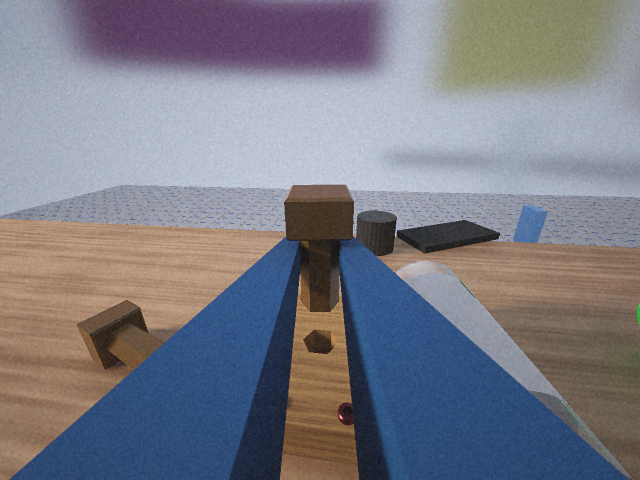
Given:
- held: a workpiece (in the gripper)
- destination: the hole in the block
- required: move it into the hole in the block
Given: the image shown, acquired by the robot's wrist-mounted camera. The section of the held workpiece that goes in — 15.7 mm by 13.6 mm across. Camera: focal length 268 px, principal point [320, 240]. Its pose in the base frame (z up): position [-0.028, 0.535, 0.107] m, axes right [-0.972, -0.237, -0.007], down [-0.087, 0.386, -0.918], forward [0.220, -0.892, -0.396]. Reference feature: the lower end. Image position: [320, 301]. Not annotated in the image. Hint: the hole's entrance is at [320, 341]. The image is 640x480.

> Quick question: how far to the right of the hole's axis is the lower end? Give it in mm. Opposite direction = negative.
0
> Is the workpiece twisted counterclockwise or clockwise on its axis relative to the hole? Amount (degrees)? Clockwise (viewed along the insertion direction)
8.5 deg counterclockwise
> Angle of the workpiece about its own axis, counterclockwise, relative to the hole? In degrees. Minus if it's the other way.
8.5
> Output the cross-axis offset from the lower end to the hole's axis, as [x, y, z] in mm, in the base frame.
[0.0, 0.0, 0.0]
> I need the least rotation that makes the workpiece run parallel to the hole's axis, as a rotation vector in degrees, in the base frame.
[0, 0, 0]
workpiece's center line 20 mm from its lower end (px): [319, 259]
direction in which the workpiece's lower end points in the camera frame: [0.01, 0.92, 0.40]
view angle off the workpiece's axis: 53.7 deg
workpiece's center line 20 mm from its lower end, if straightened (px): [319, 259]
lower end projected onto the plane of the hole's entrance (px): [320, 341]
